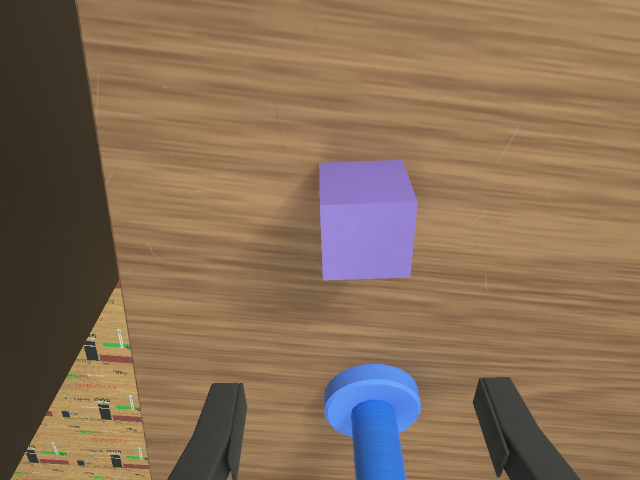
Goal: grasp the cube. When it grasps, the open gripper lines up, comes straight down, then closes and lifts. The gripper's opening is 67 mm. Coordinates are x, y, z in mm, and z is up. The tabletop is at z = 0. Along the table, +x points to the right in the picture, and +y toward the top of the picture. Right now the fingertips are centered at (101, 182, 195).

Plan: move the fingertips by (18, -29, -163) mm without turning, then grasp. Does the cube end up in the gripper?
Yes
